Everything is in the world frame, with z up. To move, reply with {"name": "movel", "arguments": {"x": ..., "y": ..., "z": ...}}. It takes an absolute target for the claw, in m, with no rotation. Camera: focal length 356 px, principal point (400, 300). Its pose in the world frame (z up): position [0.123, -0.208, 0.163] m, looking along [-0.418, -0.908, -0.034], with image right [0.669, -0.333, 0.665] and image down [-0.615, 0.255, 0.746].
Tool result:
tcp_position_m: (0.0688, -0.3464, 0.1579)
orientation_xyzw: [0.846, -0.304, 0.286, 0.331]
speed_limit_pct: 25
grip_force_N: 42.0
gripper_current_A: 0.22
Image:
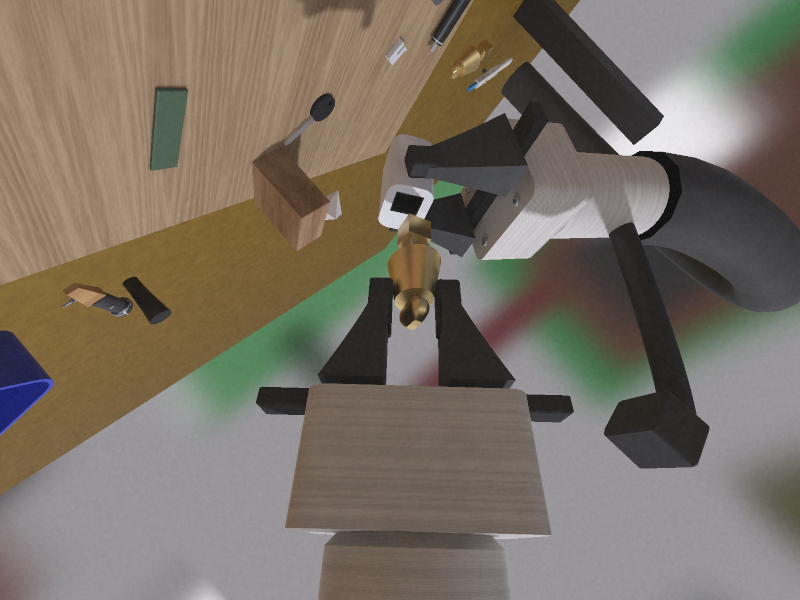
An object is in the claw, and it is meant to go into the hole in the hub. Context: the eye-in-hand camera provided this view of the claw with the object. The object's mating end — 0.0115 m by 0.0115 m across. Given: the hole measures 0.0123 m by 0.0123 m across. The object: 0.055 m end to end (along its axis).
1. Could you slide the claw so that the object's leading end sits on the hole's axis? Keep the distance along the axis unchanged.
{"name": "movel", "arguments": {"x": 0.0679, "y": -0.3434, "z": 0.1543}}
